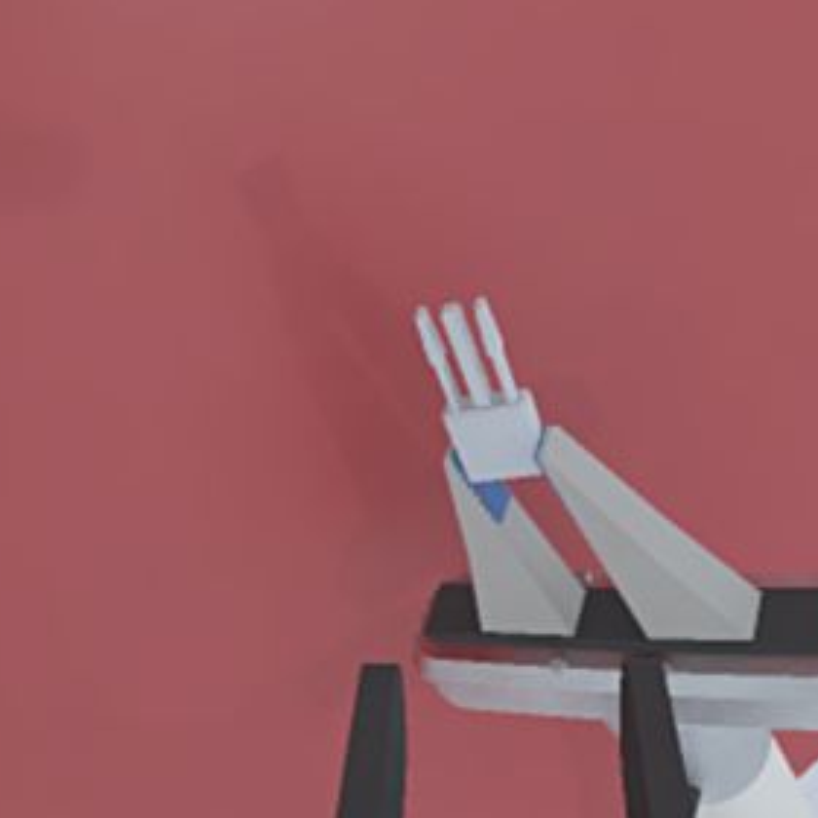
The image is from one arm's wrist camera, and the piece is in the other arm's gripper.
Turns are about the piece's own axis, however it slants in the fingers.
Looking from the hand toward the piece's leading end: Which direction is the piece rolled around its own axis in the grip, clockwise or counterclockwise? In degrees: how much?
14° clockwise
